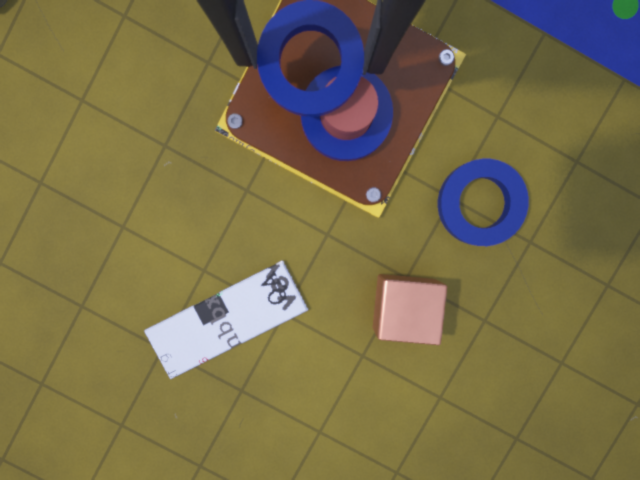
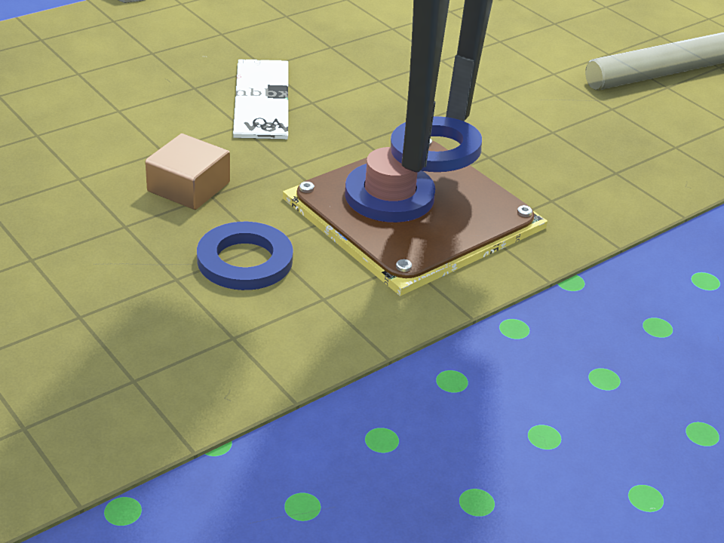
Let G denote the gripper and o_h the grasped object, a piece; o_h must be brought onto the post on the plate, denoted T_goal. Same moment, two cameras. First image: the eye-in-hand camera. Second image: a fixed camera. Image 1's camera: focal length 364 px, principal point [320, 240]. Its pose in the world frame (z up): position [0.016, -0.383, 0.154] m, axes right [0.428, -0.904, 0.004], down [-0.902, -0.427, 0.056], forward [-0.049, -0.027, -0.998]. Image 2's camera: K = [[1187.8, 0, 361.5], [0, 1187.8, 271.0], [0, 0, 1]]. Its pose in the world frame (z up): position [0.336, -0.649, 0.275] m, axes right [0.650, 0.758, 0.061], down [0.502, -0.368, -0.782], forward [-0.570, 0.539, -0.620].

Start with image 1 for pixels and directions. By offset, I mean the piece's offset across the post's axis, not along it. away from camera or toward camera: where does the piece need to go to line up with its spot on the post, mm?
toward camera, 11.5 mm
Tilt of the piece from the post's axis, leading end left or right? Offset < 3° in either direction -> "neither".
neither
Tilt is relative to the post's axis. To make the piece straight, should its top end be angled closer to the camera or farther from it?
It should be angled farther from the camera.
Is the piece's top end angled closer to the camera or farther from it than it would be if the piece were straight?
It's angled closer to the camera.
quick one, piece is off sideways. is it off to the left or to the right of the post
to the left
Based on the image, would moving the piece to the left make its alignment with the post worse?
Yes
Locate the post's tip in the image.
[349, 102]
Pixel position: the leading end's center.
[310, 63]
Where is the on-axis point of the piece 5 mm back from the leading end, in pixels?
[310, 58]
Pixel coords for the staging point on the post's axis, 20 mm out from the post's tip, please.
[355, 81]
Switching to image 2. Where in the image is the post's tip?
[392, 161]
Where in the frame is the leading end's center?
[436, 149]
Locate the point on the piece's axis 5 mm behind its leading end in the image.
[436, 138]
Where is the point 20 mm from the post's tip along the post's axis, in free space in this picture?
[396, 116]
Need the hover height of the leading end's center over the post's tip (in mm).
1.8 mm
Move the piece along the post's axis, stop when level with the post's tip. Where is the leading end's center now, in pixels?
[435, 153]
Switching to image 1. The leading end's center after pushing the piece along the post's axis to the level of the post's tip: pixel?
[310, 65]
